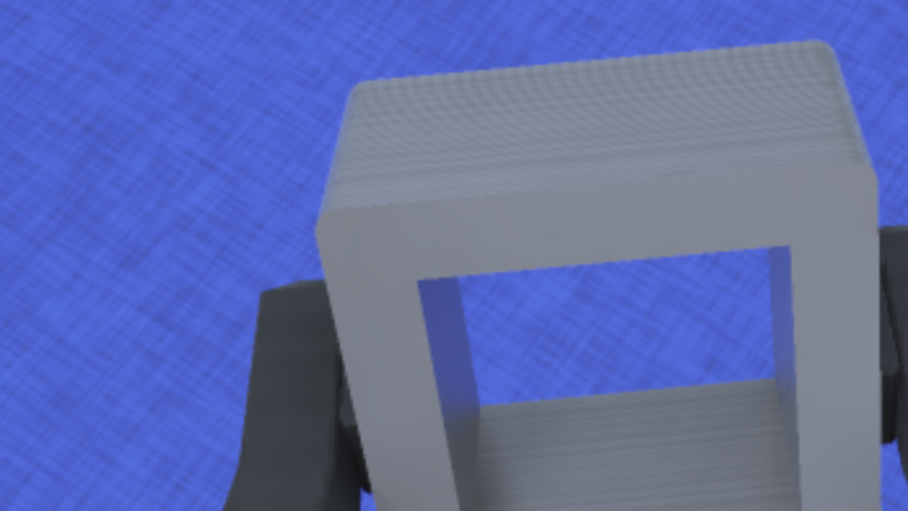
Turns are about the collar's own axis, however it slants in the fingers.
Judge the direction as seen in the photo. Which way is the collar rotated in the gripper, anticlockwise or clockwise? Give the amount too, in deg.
0 deg
